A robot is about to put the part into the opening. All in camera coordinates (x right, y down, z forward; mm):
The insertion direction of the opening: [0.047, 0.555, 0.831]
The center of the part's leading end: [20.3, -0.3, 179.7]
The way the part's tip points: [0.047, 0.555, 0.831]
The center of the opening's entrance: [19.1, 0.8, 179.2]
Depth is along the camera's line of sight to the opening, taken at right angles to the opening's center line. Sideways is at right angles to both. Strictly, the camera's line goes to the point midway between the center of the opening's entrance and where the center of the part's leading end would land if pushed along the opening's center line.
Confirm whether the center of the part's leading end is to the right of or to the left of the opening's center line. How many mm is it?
right, 1.1 mm
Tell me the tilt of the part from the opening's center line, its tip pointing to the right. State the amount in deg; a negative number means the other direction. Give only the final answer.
0
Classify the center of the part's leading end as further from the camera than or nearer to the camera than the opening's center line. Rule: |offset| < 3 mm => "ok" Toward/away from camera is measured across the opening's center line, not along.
ok
